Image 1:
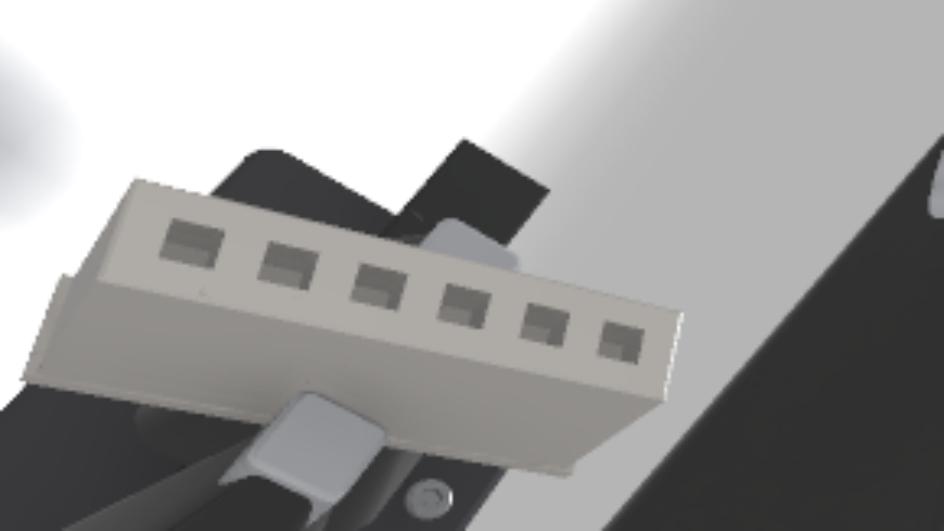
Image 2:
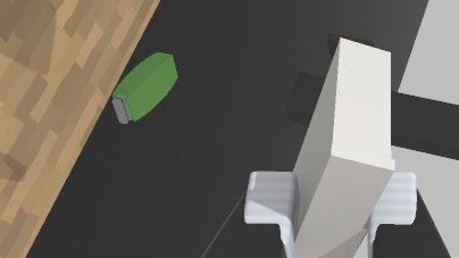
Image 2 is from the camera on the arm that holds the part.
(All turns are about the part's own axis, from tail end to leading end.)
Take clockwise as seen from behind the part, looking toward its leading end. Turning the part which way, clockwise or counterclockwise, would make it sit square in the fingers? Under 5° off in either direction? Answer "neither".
counterclockwise
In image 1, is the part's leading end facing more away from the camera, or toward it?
toward
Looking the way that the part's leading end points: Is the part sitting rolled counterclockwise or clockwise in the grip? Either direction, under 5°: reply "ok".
clockwise
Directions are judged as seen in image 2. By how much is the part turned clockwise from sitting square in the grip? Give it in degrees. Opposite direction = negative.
20
